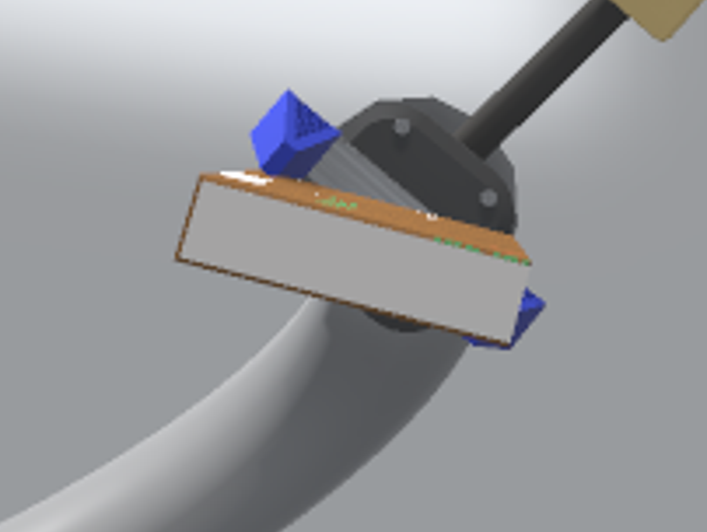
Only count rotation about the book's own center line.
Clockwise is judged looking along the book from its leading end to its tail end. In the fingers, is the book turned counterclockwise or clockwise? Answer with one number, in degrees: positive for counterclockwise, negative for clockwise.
24

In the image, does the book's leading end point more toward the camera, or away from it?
Toward
